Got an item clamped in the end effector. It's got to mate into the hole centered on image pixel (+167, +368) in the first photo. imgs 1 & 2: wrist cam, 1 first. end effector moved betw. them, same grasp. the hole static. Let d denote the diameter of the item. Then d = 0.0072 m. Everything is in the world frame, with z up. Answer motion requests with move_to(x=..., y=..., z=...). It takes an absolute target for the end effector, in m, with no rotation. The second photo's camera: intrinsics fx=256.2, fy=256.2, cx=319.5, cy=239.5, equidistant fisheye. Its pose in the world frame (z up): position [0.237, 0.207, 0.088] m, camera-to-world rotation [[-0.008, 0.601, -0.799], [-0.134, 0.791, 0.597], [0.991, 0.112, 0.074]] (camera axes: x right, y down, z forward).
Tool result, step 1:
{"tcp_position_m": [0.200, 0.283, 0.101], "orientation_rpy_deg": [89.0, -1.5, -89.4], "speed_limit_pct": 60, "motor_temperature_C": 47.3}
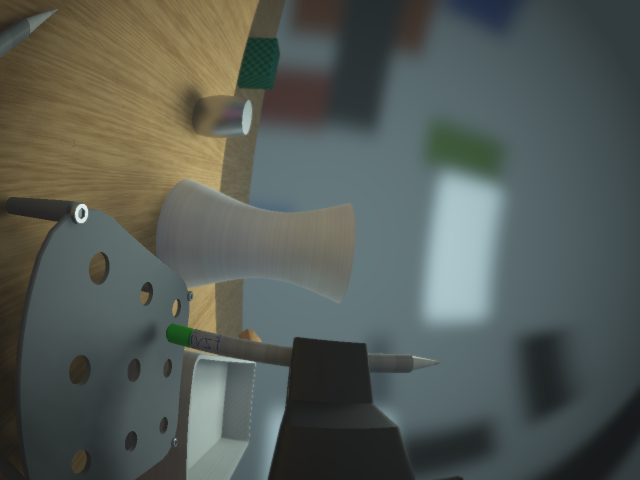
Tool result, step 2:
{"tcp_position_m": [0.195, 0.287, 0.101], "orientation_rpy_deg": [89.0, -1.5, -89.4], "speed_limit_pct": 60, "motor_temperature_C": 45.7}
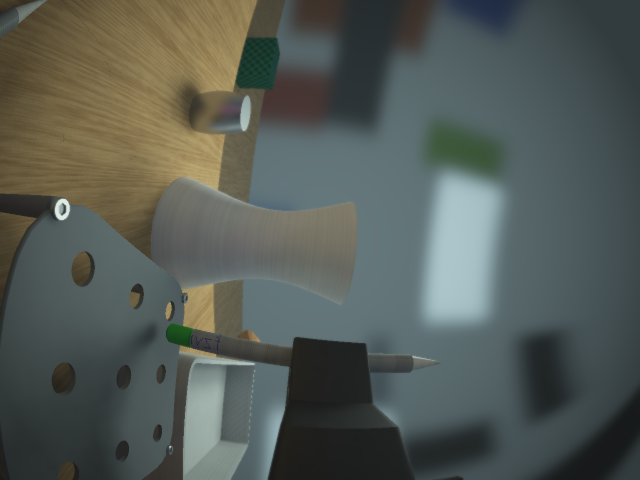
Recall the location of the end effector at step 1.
[0.200, 0.283, 0.101]

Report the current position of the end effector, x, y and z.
[0.195, 0.287, 0.101]

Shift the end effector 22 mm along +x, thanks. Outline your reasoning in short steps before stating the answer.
Now at [0.195, 0.287, 0.101]
Move by [0.022, 0.000, 0.000]
x: 0.195 + 0.022 = 0.217
y: 0.287 + 0.000 = 0.287
z: 0.101 + 0.000 = 0.101
So: move_to(x=0.217, y=0.287, z=0.101)
